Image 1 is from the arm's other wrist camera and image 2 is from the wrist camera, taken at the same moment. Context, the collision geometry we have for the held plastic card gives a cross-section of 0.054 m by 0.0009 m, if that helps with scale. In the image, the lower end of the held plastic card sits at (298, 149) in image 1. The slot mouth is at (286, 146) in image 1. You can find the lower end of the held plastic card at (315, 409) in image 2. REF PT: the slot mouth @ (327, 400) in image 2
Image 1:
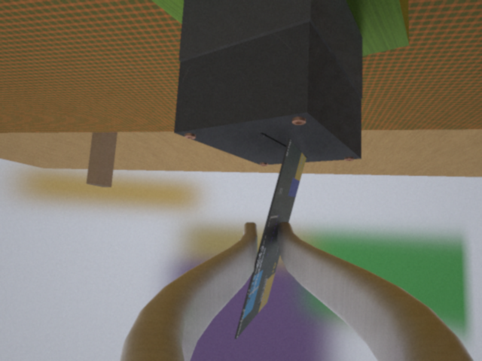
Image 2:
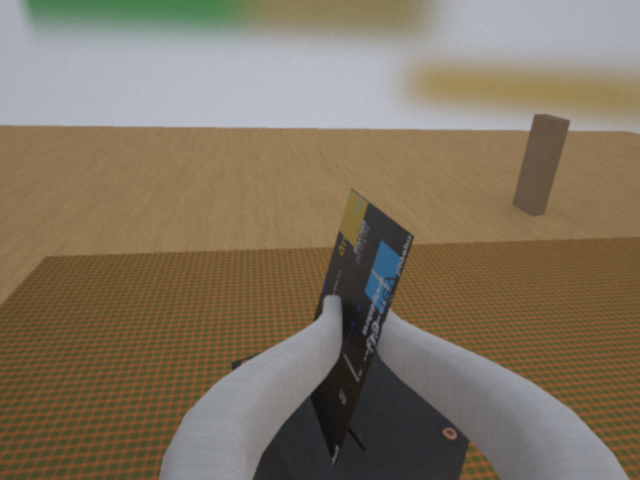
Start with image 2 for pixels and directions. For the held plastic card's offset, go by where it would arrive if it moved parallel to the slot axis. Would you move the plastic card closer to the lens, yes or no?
No
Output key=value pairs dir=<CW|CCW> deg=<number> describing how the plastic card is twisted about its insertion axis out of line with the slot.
dir=CW deg=15
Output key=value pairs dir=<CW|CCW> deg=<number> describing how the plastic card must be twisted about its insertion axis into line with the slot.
dir=CCW deg=15
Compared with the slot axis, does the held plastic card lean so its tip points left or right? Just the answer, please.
Left
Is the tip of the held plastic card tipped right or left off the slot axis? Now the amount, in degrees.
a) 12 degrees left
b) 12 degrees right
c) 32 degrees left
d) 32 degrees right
a
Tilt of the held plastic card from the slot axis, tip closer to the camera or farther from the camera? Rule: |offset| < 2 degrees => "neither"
Closer
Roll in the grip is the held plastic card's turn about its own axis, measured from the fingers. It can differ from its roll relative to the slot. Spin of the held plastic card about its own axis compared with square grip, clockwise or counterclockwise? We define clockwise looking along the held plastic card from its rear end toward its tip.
Counterclockwise
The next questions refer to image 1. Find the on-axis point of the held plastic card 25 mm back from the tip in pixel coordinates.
(285, 198)
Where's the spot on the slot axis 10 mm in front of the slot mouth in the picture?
(286, 165)
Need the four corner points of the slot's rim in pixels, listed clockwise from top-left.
(260, 133), (263, 133), (307, 157), (304, 157)
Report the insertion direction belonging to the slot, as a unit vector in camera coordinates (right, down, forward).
[0.05, -0.99, 0.14]
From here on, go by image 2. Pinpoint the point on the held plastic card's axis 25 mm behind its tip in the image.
(331, 357)
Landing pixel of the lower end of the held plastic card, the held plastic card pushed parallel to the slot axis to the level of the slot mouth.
(314, 415)
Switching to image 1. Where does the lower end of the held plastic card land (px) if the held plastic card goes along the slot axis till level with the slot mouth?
(299, 143)
